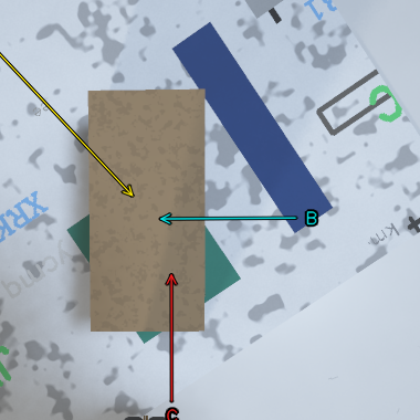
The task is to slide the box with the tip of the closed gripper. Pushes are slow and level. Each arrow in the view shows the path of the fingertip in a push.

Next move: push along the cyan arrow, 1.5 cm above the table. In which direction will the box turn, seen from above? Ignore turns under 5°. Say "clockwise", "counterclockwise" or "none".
none
